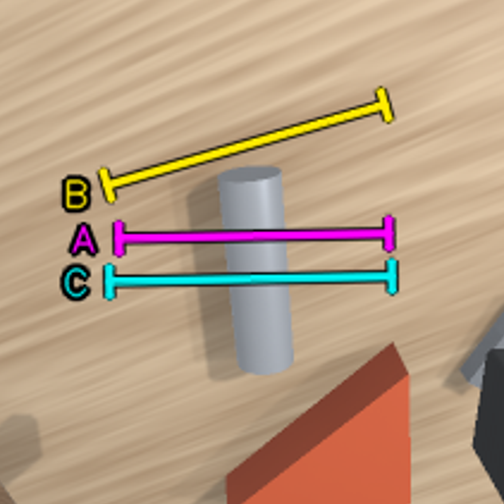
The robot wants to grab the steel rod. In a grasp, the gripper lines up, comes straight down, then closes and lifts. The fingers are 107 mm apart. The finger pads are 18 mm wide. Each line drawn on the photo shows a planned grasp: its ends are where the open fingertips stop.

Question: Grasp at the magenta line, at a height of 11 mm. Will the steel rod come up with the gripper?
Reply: Yes.
